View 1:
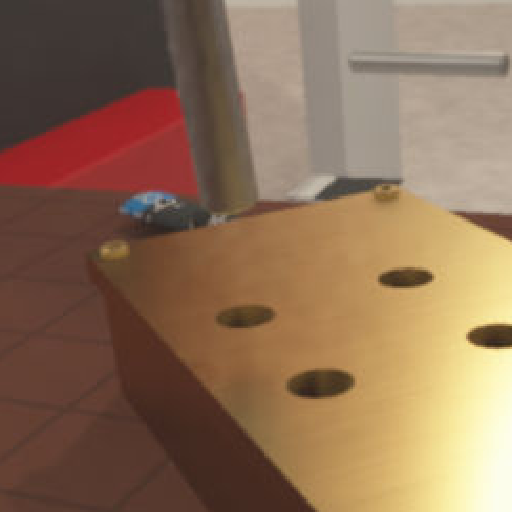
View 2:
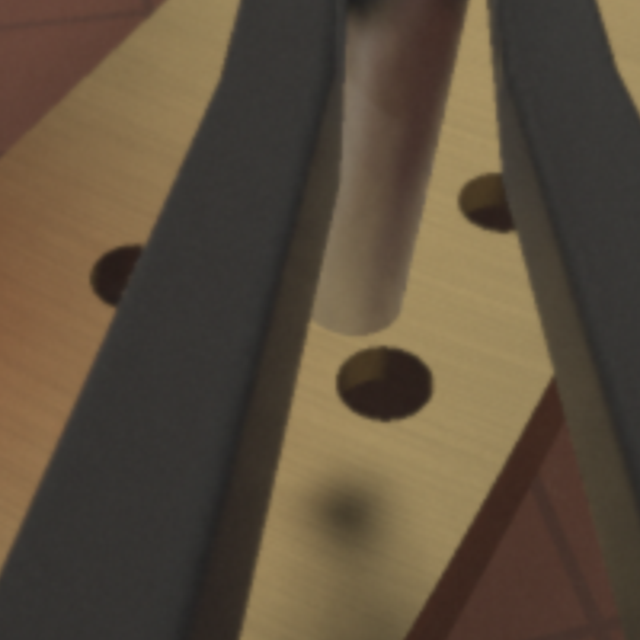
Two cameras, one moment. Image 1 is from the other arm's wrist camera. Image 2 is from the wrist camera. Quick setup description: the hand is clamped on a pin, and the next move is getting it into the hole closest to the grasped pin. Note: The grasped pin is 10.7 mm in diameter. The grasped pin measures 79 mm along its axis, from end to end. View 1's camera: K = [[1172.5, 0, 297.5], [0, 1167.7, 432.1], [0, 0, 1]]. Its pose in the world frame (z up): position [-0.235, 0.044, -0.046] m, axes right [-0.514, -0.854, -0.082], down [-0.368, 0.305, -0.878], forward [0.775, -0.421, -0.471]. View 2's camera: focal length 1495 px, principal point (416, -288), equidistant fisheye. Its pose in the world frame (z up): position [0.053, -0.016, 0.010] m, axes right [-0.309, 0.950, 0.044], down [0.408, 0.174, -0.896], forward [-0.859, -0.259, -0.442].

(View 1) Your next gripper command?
Swing the pin's back end 4 deg right and 4 deg away from the camera, pivoting on its tip. Shift the pin 6.3 mm towards the camera. Then slide it straight in.

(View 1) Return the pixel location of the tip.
(231, 205)

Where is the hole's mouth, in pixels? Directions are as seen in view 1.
(245, 316)

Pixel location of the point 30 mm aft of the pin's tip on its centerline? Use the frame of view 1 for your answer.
(199, 42)

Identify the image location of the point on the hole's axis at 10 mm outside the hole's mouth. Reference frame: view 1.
(239, 266)

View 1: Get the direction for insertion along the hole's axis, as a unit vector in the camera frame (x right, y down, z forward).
[0.08, 0.88, 0.47]

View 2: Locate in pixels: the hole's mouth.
(384, 383)

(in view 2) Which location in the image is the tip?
(349, 303)

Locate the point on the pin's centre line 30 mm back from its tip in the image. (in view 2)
(389, 89)

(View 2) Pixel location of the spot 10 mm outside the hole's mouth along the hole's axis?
(387, 328)

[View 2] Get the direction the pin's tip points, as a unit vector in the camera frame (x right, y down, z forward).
[-0.15, 0.89, 0.44]

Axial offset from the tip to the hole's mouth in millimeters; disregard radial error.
19.6 mm

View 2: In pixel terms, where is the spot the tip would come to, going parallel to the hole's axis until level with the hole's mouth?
(347, 414)

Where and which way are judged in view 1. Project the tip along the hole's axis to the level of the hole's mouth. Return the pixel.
(242, 304)

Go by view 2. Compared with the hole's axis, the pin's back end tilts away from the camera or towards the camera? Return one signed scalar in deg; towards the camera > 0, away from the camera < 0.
0

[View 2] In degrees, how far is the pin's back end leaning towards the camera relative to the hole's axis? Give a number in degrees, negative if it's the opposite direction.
0
